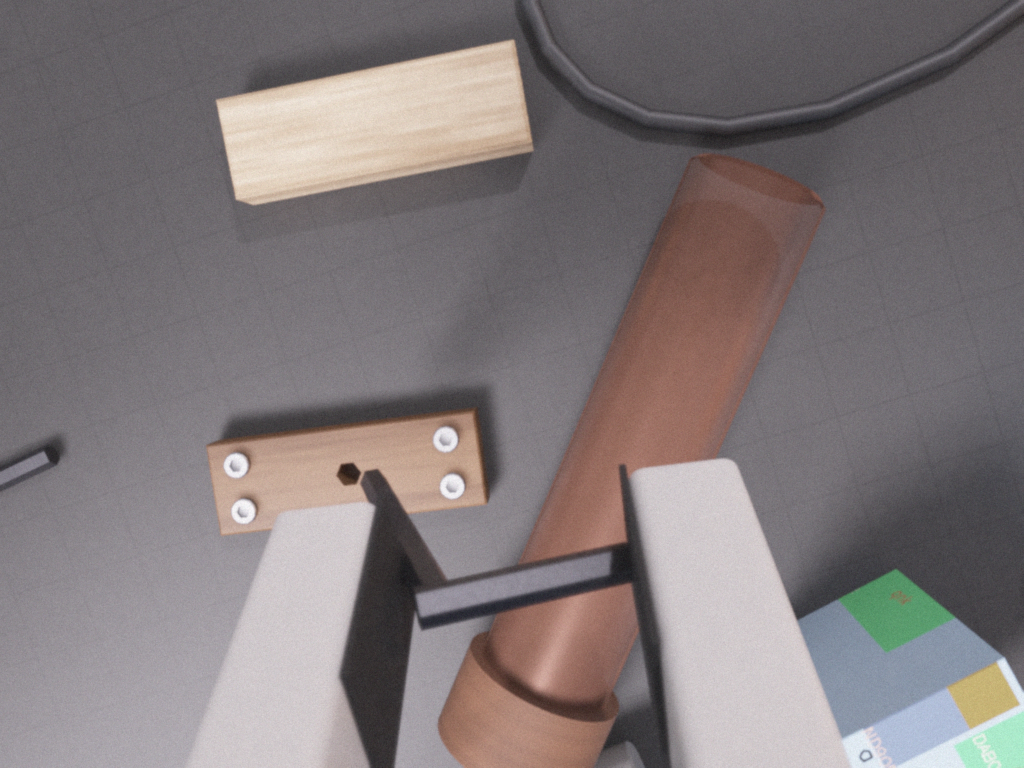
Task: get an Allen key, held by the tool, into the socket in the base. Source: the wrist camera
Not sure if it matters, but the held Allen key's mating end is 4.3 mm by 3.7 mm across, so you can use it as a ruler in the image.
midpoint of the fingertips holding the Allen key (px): [511, 539]
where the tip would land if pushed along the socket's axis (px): [391, 463]
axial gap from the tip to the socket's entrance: 15.2 mm

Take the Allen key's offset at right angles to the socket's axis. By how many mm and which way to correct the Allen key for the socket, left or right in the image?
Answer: 7.7 mm left

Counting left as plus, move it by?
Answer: 7.7 mm
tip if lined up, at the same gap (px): [326, 492]
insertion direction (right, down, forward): [0.06, -0.09, 0.99]
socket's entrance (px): [348, 474]

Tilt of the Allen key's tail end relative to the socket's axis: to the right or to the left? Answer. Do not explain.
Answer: right

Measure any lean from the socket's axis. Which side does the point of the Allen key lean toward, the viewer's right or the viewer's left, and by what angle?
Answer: The viewer's left, 18.6°

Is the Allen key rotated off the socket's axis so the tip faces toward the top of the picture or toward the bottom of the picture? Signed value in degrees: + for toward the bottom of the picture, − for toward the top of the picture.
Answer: -0.9

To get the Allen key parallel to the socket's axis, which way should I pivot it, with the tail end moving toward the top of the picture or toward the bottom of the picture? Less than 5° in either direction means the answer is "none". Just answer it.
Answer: none
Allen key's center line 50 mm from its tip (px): [424, 577]
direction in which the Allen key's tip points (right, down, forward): [-0.26, -0.11, 0.96]

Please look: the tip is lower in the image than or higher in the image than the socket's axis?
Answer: higher

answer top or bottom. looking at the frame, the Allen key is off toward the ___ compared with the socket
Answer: top
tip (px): [372, 480]
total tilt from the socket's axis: 18.6°
